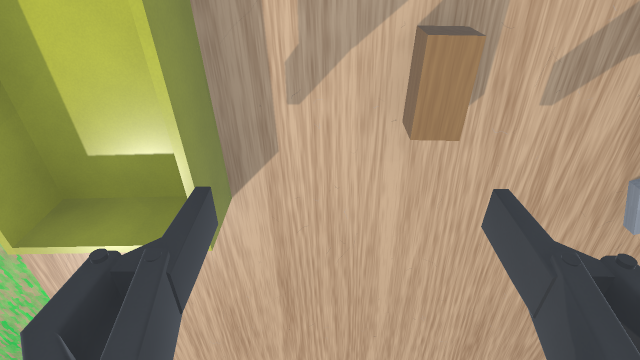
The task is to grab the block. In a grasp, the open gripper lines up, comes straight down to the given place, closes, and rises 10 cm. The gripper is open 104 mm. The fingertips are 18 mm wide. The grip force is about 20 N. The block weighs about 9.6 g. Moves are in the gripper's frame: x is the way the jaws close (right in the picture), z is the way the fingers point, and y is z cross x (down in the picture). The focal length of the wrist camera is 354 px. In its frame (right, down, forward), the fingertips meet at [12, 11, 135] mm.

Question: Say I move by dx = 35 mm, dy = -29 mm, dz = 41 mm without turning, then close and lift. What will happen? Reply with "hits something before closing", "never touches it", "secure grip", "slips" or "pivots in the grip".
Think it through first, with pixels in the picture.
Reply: Open fingertips: [308, 96] and [549, 97]
Their height above the table: 4 mm
Way in: clear.
The fingers overlap it by 14 mm from their tips.
Width at the pads: 20 mm
Once gripped, the pads press on it head-on.
Weight: about 9.6 g
Center of mass: [438, 84], 7 mm horizontally from the middle of where it's gripped
The pads can hold that.
Answer: secure grip
